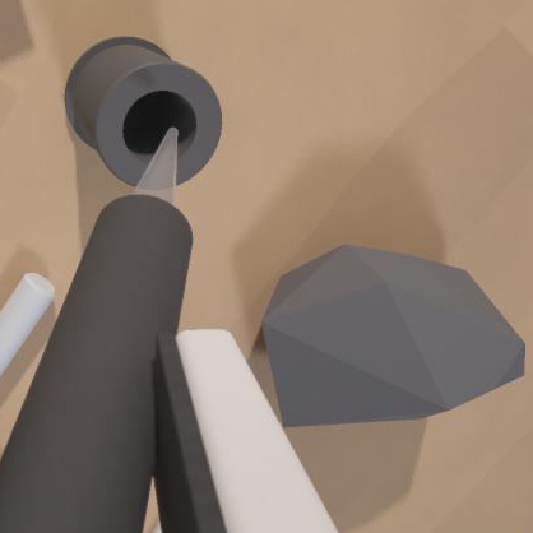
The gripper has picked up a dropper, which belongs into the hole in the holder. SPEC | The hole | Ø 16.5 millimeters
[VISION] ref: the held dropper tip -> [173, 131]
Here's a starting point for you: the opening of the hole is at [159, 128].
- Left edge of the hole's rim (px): [122, 129]
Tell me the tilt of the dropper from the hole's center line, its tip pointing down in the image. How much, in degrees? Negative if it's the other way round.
-13.8
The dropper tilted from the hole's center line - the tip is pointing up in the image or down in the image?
Up
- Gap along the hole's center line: 9 mm
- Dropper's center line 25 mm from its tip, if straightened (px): [216, 166]
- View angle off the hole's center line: 20.3°
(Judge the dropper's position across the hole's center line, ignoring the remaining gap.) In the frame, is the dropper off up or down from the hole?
up
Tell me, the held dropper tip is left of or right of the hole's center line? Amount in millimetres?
0 mm
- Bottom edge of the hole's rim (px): [158, 165]
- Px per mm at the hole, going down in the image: 4.5
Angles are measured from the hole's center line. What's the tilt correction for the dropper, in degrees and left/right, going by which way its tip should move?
22.5° left
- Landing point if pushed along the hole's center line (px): [161, 121]
